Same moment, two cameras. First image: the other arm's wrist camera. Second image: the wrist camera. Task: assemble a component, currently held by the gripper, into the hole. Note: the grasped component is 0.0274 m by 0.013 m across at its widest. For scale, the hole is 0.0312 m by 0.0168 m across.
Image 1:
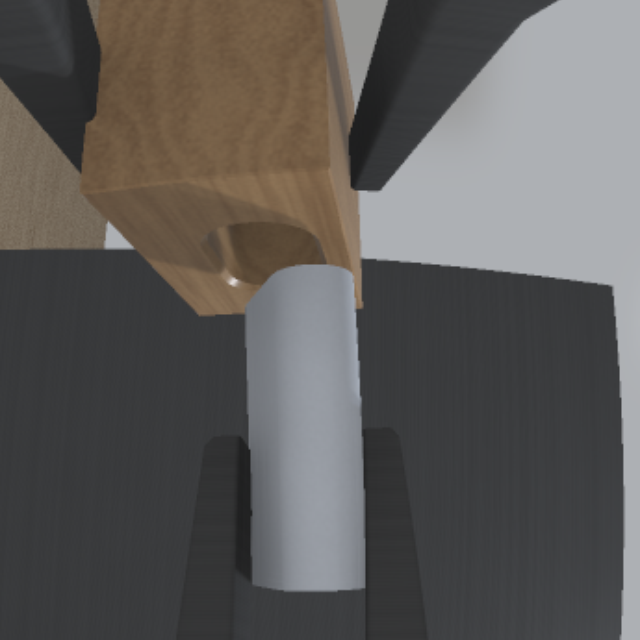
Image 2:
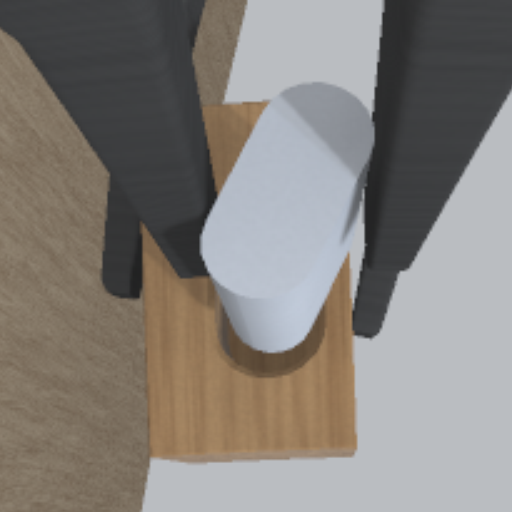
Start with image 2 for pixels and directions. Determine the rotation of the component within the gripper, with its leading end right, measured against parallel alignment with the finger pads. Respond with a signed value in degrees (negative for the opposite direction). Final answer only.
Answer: 0
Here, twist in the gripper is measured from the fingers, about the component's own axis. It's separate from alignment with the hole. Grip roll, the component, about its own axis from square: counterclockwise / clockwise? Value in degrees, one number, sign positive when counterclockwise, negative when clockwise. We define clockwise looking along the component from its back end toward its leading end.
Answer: -27
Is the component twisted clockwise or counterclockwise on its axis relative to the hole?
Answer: Clockwise
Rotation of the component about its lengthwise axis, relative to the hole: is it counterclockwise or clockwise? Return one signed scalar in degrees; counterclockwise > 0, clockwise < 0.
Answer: -27
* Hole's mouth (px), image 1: (268,261)
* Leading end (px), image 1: (296,293)
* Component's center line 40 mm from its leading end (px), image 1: (305,540)
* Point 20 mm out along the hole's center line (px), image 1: (268,378)
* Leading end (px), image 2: (292,271)
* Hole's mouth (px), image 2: (265,278)
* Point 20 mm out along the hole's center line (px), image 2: (255,250)
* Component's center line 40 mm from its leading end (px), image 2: (289,203)
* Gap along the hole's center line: 5.7 mm
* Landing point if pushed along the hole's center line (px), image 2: (293,278)
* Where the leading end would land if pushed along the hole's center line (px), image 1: (296,261)
